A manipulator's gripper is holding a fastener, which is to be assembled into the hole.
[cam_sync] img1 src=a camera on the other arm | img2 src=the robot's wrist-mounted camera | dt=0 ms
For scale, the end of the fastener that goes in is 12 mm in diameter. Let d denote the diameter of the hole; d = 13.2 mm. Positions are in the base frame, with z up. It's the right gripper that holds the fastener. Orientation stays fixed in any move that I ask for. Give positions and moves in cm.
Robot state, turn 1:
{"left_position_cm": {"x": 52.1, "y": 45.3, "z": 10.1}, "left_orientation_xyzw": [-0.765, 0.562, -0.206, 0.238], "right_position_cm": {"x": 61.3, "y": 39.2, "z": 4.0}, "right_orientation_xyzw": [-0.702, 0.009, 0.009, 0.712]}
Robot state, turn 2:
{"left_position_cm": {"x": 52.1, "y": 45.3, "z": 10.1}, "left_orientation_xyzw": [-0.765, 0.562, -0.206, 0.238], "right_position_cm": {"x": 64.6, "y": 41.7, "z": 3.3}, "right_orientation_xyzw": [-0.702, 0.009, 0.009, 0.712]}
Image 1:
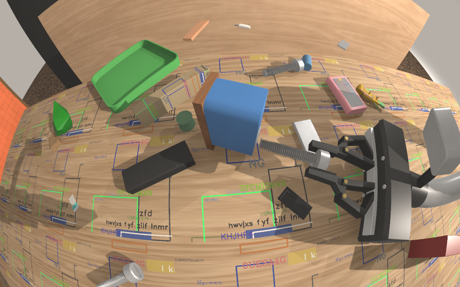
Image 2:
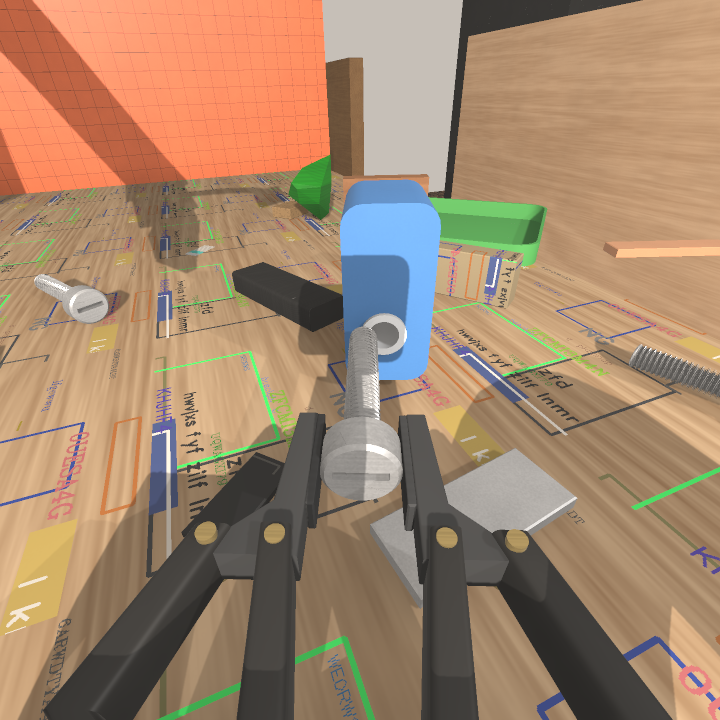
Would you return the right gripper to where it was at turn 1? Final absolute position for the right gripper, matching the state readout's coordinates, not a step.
{"x": 61.3, "y": 39.2, "z": 4.0}
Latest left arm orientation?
[-0.765, 0.562, -0.206, 0.238]
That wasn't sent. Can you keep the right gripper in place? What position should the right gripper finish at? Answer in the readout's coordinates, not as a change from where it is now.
{"x": 64.6, "y": 41.7, "z": 3.3}
